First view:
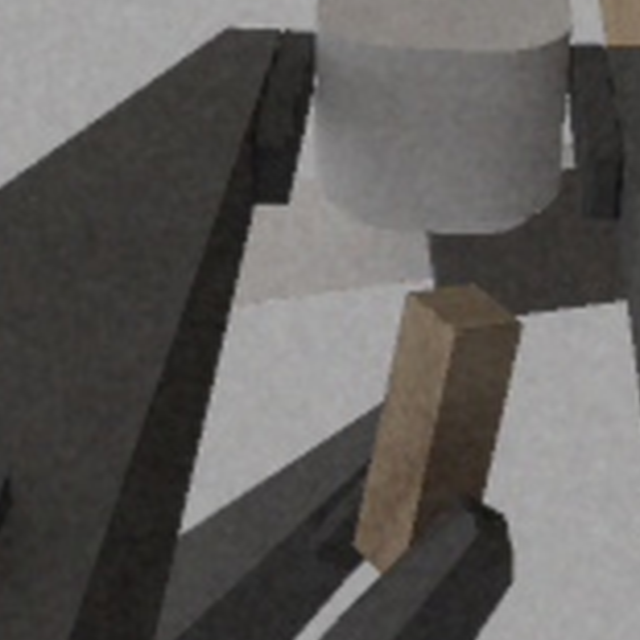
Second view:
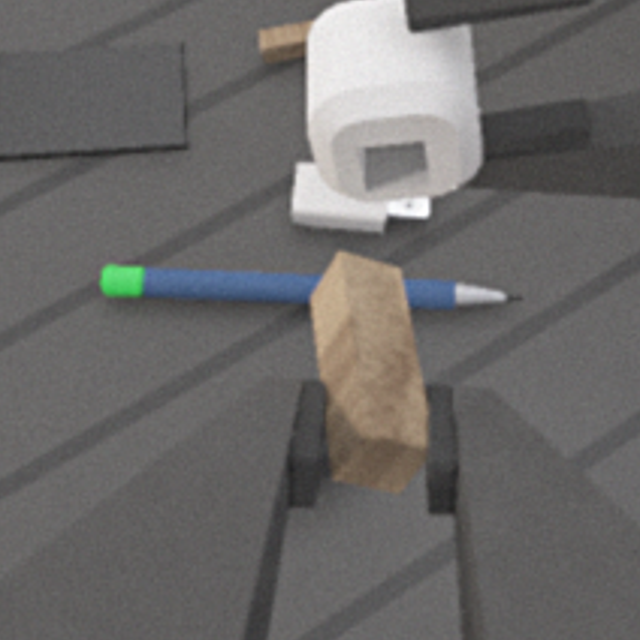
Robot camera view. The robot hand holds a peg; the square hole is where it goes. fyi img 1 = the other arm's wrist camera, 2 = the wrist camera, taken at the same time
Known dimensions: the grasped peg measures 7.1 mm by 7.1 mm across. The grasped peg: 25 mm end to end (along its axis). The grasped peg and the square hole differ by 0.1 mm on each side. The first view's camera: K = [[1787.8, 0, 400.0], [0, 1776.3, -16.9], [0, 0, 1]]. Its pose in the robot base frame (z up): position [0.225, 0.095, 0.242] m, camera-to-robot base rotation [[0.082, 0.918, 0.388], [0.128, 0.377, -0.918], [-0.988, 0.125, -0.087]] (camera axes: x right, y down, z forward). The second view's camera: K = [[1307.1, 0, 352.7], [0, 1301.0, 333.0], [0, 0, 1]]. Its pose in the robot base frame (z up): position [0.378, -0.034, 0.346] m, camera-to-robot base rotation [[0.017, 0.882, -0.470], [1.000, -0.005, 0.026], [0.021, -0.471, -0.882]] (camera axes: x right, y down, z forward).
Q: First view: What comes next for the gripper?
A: Swing the peg's rear end 8.5° right and 6.5° away from the camera, pivoting on its tip. Turn it 35.2° counterclockwise, as seen from its rear end. Shift the peg 1.7 mm left and 5.0 mm toward the camera. Then guide it straight in.

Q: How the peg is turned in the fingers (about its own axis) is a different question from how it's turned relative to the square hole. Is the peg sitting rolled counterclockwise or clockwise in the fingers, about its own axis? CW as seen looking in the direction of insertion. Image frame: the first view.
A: clockwise

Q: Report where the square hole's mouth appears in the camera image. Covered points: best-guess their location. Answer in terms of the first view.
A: (450, 186)

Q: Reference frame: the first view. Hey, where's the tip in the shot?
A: (465, 306)

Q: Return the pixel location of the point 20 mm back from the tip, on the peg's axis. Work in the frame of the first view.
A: (419, 513)

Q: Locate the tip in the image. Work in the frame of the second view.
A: (355, 281)

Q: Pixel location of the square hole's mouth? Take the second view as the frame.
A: (394, 167)

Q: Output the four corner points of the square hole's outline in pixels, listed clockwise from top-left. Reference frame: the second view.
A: (356, 148), (424, 140), (431, 185), (366, 192)

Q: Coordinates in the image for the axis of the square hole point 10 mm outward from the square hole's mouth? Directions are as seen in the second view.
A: (397, 237)

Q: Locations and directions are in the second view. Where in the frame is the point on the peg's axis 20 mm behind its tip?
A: (377, 425)

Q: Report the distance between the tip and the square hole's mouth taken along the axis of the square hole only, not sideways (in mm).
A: 13.9 mm

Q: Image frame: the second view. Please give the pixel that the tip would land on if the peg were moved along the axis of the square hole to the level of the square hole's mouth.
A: (352, 182)

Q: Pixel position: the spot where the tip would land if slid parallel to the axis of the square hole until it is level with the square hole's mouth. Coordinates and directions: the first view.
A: (472, 157)
